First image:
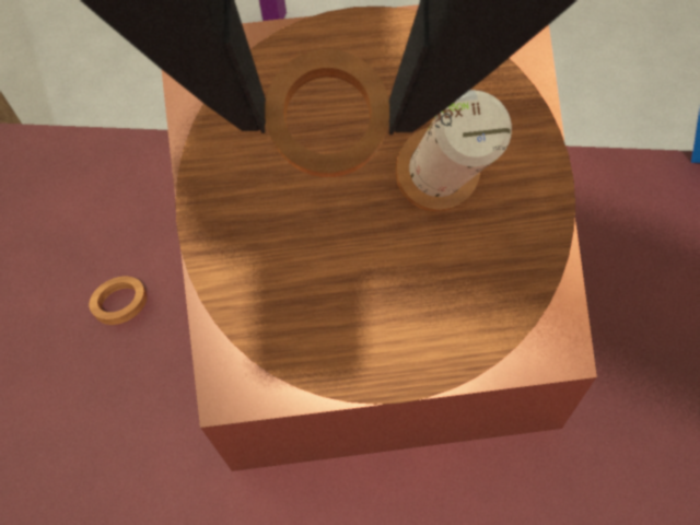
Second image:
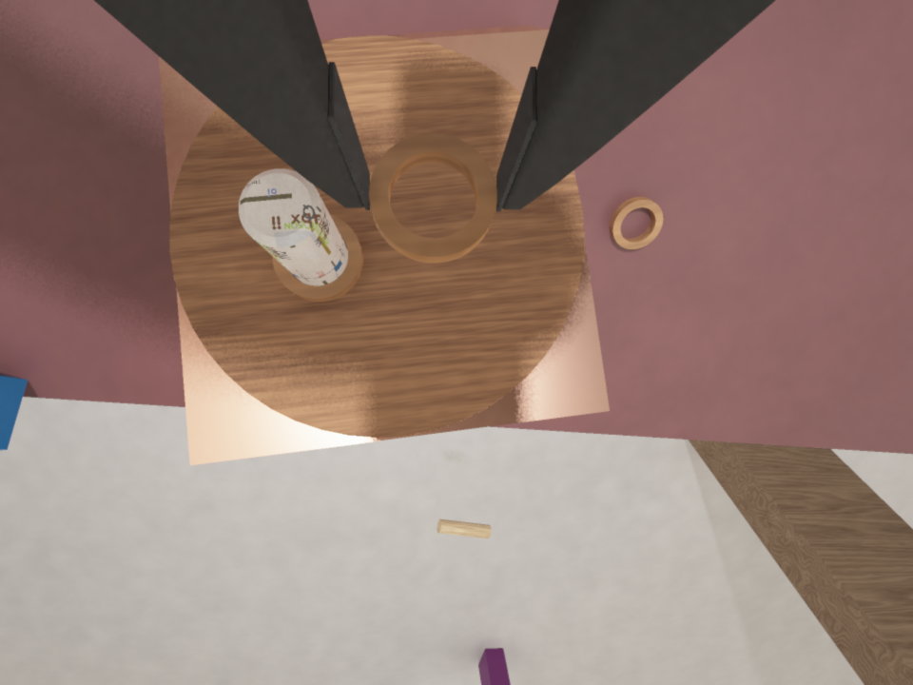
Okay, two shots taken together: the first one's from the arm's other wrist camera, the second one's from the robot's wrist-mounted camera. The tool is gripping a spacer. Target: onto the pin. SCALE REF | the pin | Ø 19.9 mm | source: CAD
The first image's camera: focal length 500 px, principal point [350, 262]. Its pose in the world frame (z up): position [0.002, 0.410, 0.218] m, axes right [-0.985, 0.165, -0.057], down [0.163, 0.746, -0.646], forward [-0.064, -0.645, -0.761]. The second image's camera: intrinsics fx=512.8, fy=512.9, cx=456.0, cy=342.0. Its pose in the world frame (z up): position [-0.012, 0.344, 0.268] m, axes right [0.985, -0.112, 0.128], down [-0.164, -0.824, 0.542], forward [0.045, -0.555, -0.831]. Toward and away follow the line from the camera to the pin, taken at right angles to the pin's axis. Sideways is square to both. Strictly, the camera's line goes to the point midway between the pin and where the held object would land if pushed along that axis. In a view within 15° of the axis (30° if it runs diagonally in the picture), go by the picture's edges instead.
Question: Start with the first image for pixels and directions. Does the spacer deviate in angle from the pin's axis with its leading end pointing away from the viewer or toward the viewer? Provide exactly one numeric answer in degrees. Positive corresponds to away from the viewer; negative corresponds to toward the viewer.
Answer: 0
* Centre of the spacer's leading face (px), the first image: [328, 118]
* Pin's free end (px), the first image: [475, 125]
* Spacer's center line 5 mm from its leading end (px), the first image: [327, 111]
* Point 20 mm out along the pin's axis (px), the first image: [500, 96]
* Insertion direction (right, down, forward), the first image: [-0.02, 0.04, 1.00]
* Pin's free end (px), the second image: [277, 204]
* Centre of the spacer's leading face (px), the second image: [433, 203]
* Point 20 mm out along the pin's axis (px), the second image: [250, 169]
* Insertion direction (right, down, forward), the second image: [-0.07, 0.09, 0.99]
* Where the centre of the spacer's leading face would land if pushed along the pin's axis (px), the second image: [432, 209]
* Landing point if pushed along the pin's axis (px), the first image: [328, 123]

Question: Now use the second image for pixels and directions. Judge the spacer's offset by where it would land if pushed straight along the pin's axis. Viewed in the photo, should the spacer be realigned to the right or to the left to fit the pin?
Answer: Left

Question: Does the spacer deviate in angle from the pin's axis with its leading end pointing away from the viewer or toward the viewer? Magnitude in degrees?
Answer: 0°
